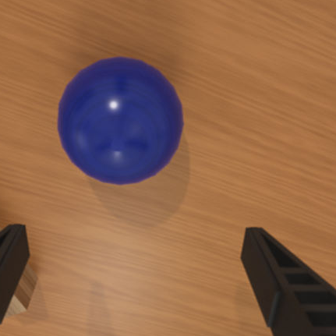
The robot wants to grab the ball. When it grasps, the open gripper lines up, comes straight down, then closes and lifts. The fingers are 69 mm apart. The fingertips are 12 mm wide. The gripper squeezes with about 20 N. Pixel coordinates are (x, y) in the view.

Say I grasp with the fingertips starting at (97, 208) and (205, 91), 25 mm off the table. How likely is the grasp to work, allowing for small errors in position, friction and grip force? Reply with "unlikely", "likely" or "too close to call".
too close to call
